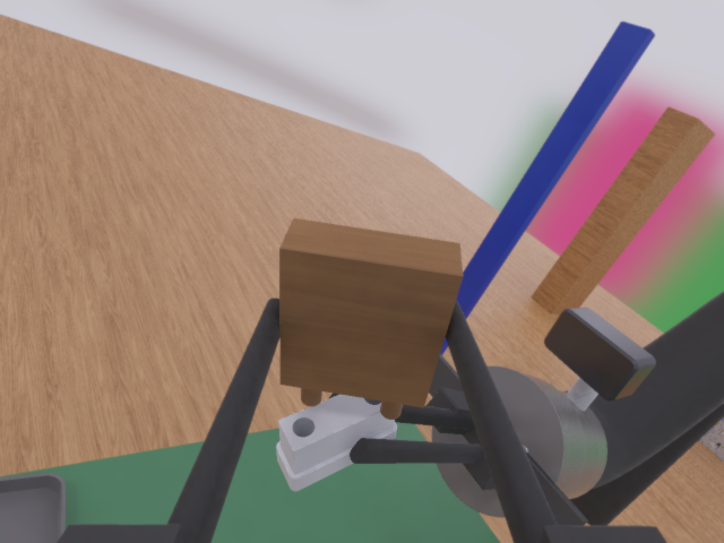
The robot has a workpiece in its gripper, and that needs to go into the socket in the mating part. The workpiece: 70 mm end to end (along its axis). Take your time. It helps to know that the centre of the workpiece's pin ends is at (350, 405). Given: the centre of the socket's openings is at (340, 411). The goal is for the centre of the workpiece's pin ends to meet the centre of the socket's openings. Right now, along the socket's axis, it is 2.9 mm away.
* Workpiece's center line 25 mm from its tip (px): (357, 358)
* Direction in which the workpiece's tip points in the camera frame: [-0.10, 0.79, 0.61]
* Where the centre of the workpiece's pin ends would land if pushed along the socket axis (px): (350, 410)

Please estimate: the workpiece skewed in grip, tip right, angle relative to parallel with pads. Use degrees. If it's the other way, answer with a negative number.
-6

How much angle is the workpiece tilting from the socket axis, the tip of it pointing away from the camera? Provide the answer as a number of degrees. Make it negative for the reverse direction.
-1

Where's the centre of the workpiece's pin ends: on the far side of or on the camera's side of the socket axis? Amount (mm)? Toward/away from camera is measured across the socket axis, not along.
0.7 mm to the far side

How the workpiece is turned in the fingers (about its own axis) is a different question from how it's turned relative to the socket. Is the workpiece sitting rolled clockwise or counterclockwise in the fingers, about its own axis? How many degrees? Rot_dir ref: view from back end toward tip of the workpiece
6 degrees clockwise

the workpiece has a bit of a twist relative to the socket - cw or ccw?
cw

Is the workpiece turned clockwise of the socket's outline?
Yes.

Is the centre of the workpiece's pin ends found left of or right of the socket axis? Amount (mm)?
3.7 mm right

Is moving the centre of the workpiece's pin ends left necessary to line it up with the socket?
Yes
